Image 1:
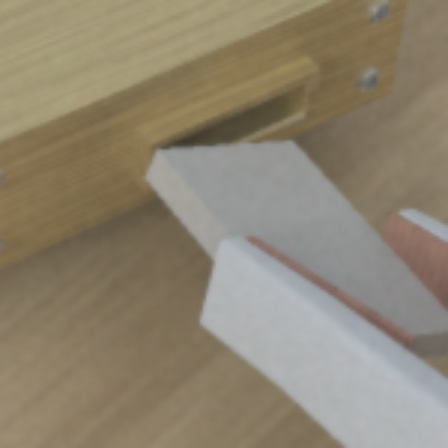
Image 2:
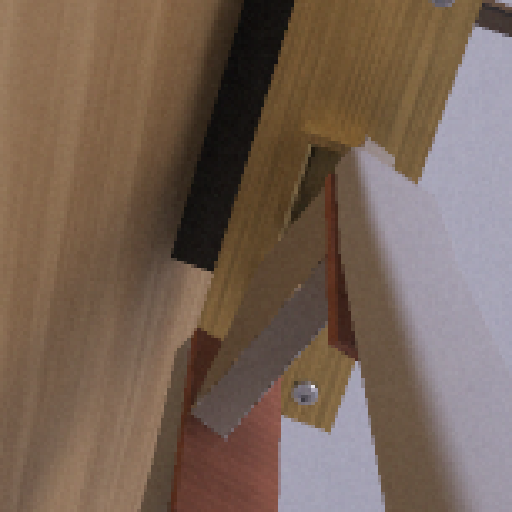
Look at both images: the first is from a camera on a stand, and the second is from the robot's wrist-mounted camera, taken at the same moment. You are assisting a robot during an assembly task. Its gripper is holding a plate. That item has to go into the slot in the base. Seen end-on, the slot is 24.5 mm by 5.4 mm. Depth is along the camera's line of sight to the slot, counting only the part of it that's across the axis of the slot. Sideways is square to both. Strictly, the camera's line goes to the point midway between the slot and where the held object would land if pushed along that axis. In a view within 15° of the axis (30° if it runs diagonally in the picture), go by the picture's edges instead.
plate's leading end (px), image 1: (219, 158)
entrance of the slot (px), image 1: (234, 131)
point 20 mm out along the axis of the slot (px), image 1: (321, 218)
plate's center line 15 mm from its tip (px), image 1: (279, 227)
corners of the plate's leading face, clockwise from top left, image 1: (156, 148), (292, 139), (278, 167), (144, 177)
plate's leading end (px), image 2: (326, 211)
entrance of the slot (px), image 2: (305, 231)
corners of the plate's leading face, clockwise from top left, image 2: (367, 135), (395, 158), (286, 284), (259, 263)
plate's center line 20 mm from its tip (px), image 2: (303, 271)
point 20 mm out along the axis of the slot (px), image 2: (278, 299)
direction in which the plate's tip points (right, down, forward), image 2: [0.15, -0.23, 0.96]
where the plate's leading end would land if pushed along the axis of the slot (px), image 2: (331, 197)
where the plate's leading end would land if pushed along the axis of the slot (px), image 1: (199, 137)
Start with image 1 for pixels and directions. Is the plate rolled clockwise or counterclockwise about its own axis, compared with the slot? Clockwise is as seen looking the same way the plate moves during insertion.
clockwise
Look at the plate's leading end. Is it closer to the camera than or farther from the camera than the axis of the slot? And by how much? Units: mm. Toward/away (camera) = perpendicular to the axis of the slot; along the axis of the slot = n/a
5.1 mm closer
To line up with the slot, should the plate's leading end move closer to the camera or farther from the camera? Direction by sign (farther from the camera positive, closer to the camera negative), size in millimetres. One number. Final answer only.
+5.1
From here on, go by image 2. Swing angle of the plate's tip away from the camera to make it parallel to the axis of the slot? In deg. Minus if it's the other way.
-3
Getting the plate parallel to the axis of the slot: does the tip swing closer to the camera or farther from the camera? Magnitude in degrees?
3° closer
